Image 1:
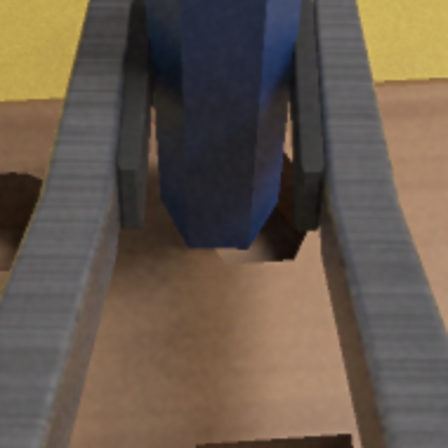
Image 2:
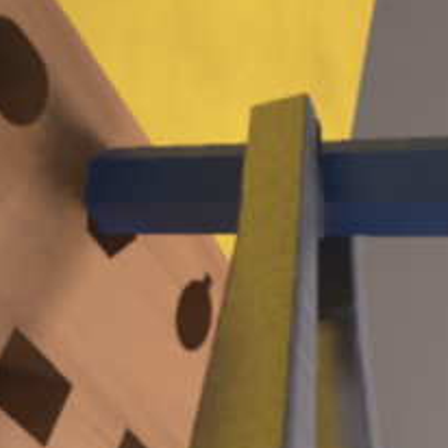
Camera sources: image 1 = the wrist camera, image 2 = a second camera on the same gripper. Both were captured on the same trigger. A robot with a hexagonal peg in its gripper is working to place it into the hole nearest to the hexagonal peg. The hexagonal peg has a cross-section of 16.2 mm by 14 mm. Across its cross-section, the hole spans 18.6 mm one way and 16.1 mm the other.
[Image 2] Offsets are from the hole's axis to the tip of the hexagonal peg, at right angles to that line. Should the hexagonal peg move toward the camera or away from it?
away
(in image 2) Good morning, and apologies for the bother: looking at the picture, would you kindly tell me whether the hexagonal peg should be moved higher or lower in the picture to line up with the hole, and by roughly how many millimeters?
Lower, by 3.5 mm
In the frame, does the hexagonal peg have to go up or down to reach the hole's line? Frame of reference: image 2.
It has to go down in the frame.
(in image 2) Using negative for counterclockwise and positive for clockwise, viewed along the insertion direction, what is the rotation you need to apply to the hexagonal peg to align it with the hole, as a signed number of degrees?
-4°
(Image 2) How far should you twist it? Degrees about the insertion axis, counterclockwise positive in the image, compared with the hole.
+4
